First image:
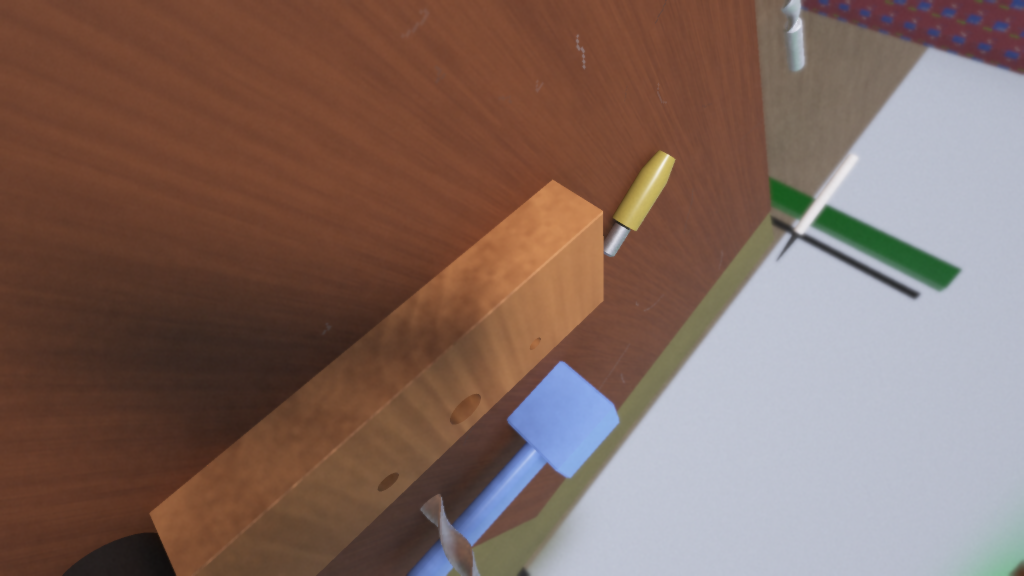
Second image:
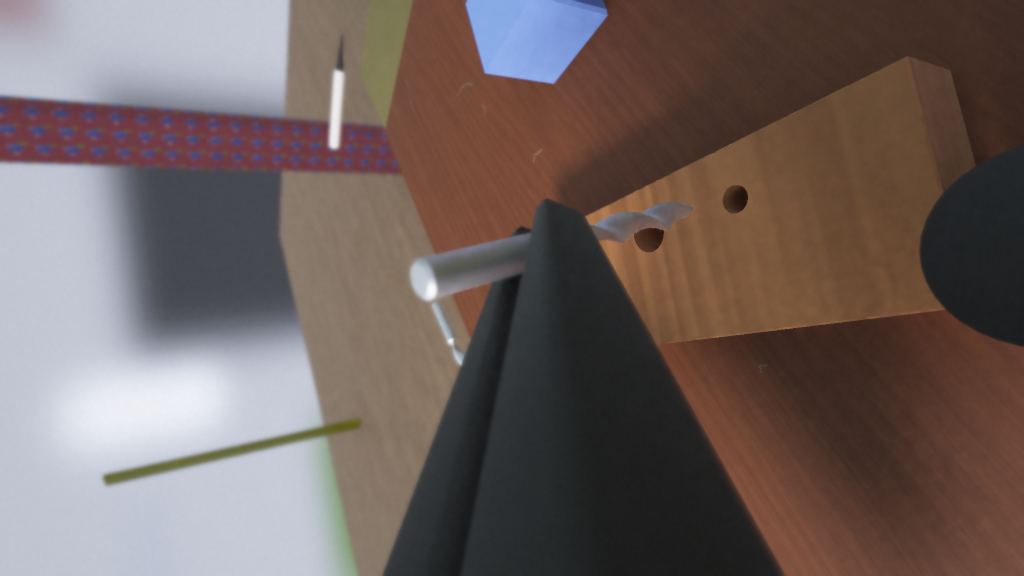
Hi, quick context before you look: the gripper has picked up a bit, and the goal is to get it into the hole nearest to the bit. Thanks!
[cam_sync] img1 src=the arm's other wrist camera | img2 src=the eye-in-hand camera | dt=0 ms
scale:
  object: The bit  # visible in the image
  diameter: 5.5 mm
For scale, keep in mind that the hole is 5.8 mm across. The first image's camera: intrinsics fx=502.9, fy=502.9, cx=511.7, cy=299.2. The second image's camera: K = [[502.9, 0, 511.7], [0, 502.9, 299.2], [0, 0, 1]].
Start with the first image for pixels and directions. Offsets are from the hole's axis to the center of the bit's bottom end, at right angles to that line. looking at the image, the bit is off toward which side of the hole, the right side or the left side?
the right side
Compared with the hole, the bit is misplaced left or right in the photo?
Right
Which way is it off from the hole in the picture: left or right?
Right
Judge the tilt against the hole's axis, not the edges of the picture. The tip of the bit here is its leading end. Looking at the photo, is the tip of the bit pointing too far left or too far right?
It's pointing too far right.
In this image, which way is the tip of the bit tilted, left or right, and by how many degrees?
Right, 7.5 degrees
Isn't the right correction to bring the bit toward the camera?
No
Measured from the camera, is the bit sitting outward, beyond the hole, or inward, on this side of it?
Inward
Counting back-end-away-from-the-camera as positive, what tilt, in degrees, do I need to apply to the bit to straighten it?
9.1 degrees
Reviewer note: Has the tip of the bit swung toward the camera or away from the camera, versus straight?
The tip has swung 9.1° away from the camera.
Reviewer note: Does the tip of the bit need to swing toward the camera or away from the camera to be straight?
The tip needs to swing 9.1° toward the camera.
